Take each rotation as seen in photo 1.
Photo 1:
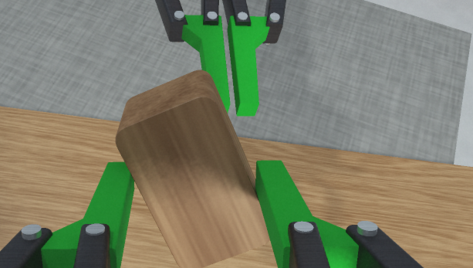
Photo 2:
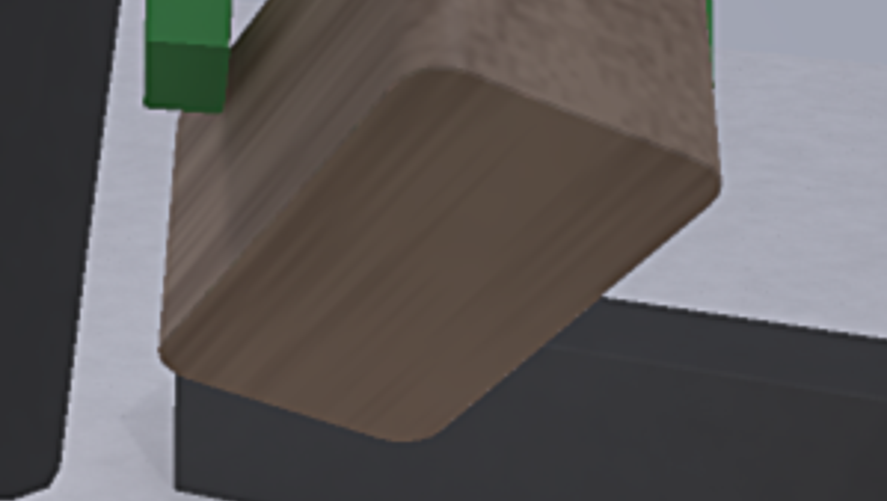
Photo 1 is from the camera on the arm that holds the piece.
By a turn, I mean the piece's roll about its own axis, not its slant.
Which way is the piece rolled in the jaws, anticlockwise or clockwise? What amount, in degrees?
anticlockwise, 23°

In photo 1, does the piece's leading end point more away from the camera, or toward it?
away

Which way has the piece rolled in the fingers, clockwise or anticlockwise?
anticlockwise
